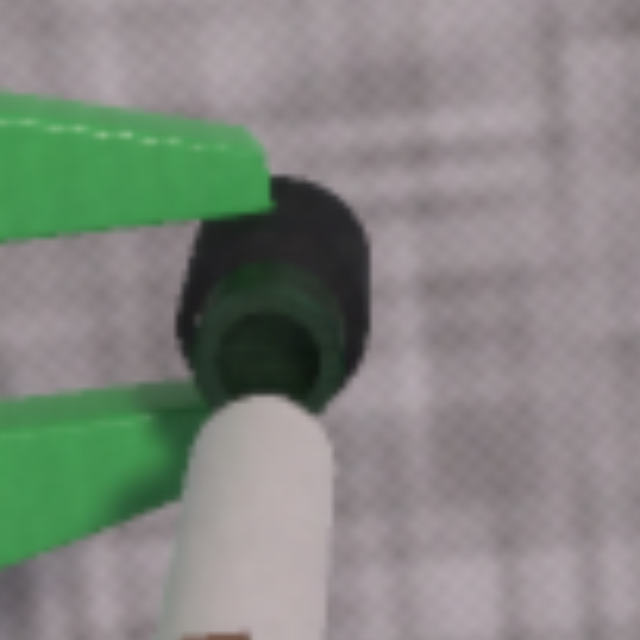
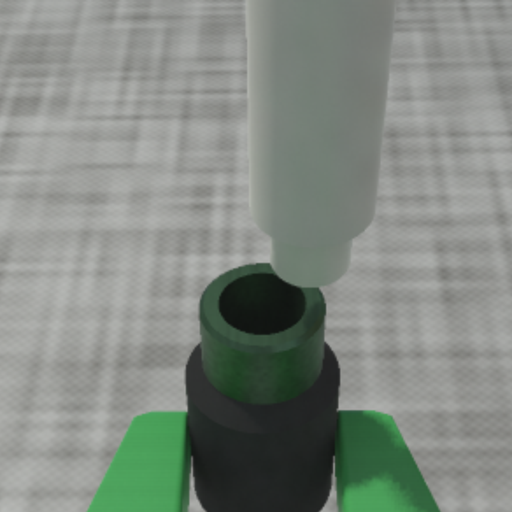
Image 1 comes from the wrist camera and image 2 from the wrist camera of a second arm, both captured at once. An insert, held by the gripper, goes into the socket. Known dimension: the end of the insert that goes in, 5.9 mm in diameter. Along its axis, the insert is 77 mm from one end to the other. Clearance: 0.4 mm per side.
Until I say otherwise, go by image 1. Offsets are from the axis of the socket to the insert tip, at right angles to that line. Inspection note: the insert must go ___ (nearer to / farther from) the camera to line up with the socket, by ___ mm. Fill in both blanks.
Nearer to, 3.5 mm
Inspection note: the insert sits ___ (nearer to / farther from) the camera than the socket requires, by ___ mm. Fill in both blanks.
Farther from, 3.5 mm
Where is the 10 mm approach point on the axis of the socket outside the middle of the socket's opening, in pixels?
(260, 413)
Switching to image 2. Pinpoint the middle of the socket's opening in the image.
(262, 303)
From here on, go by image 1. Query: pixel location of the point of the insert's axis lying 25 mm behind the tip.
(245, 593)
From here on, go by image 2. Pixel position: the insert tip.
(310, 261)
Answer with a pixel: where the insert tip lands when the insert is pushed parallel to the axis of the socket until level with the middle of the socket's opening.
(308, 305)
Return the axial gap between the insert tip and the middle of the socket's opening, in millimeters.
4.5 mm
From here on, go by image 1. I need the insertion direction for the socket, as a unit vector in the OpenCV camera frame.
[0.00, -0.18, 0.98]
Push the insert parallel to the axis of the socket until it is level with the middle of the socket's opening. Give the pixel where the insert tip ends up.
(268, 415)
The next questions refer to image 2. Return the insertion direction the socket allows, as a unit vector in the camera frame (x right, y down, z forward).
[0.02, 0.59, 0.81]
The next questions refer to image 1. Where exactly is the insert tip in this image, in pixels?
(265, 438)
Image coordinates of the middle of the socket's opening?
(267, 362)
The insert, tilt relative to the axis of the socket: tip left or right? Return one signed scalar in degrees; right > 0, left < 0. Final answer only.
0
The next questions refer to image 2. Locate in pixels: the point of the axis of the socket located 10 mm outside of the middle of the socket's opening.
(261, 197)
